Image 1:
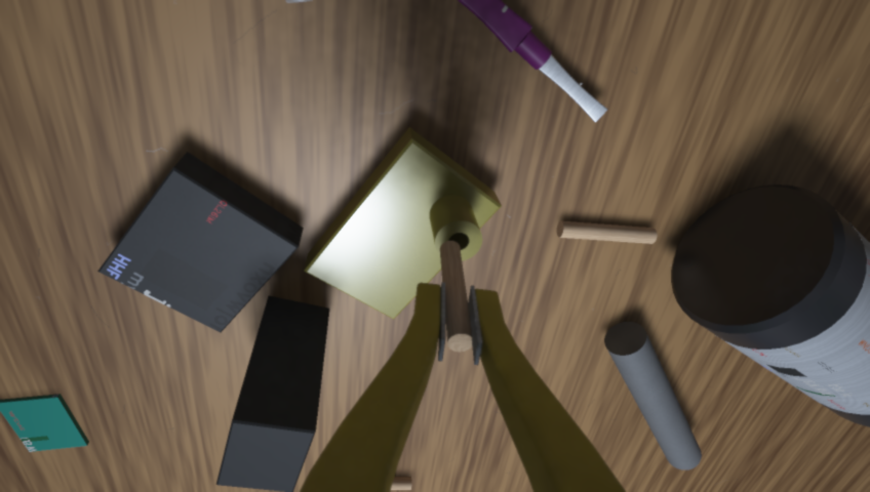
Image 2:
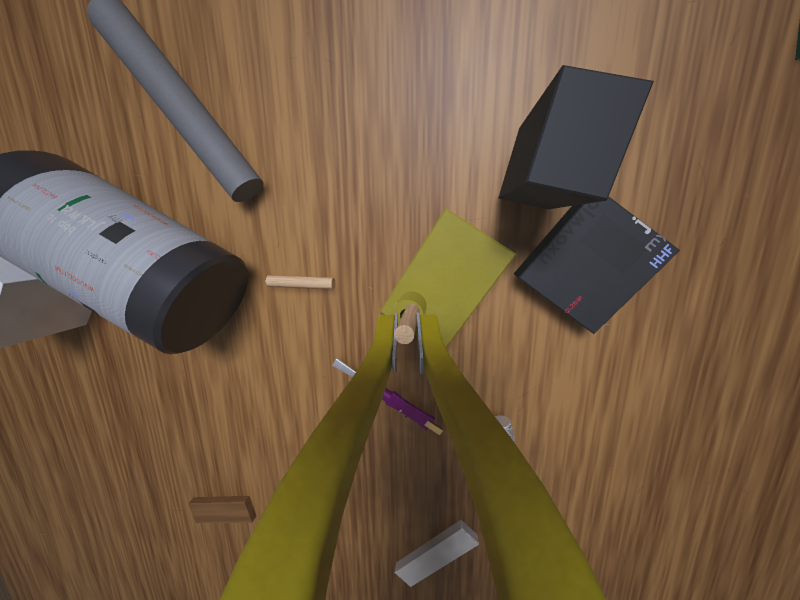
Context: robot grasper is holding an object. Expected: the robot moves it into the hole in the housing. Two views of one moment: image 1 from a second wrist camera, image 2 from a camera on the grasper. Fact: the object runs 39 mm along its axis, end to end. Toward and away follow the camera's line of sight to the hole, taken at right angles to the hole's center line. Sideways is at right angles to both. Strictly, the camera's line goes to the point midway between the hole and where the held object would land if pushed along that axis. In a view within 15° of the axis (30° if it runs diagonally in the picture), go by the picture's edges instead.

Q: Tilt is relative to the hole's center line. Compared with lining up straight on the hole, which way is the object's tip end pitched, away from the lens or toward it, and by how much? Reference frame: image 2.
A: Away from the lens, 5°
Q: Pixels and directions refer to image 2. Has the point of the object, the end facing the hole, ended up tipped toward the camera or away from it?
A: Away from it
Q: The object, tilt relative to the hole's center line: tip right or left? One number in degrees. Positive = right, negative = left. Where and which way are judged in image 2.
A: -1
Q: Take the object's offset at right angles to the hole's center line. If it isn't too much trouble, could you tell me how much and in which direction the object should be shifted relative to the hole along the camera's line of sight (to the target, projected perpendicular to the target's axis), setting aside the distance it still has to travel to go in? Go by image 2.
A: 3 mm away from the camera
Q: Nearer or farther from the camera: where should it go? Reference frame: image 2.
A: farther
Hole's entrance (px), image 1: (458, 241)
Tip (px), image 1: (449, 249)
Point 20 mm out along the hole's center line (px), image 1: (469, 279)
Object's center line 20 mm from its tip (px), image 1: (454, 291)
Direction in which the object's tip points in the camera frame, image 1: [-0.05, -0.58, 0.81]
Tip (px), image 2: (412, 310)
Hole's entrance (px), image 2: (406, 315)
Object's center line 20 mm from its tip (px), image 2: (408, 321)
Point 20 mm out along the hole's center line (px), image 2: (399, 330)
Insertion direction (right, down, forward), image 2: [0.16, -0.24, 0.96]
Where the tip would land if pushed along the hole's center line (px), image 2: (412, 310)
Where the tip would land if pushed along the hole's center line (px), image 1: (449, 248)
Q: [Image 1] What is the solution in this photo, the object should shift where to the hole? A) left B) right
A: B
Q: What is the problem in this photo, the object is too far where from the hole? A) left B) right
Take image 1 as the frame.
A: A
